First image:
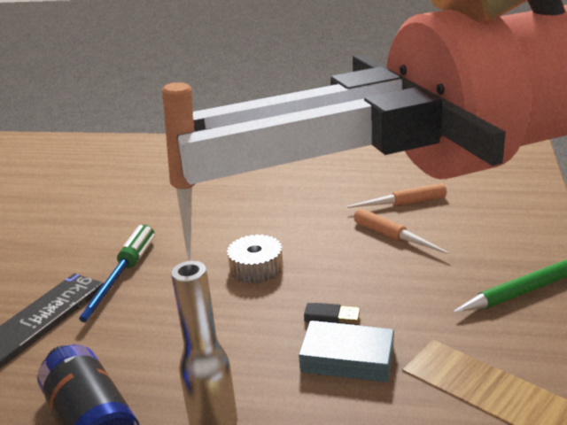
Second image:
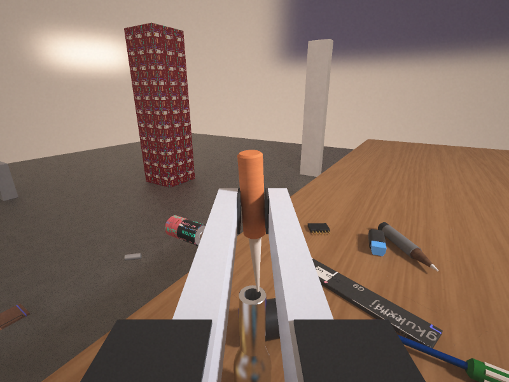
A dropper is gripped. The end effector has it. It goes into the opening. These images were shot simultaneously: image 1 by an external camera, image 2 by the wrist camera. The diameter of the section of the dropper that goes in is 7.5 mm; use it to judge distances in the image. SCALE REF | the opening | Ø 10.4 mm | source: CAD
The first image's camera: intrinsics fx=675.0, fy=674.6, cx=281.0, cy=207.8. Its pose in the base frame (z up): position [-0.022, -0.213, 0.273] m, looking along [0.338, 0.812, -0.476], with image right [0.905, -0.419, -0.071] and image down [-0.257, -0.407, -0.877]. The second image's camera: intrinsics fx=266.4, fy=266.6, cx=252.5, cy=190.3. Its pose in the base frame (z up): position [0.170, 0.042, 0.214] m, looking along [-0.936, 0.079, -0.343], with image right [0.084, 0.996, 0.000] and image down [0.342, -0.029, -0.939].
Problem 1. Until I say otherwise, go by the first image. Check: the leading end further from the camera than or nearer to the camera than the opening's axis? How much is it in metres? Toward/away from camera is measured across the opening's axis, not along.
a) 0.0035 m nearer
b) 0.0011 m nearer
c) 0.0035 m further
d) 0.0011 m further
c
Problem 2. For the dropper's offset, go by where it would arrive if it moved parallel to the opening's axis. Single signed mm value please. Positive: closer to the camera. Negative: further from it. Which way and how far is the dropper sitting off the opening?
-3.5
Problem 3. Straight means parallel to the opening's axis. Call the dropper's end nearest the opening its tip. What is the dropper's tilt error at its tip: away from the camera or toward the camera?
The tip is off by 2° away from the camera.
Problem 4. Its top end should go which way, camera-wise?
Away from the camera.
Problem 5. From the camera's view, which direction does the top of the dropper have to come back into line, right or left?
Left
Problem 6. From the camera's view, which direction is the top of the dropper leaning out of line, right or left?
Right
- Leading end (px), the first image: [189, 259]
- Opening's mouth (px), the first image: [188, 270]
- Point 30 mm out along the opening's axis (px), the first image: [179, 215]
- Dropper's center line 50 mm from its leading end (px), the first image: [182, 164]
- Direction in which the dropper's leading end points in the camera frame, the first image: [-0.01, 0.87, 0.50]
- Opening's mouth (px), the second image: [252, 294]
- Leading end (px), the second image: [258, 291]
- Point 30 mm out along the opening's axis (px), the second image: [252, 252]
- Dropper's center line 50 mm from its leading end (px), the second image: [253, 218]
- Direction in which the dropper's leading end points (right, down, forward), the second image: [0.05, 0.91, 0.40]
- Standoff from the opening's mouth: 0.0038 m
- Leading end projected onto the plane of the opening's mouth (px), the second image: [257, 296]
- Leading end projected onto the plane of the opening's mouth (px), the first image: [190, 266]
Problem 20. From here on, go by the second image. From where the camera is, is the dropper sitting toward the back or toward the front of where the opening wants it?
front
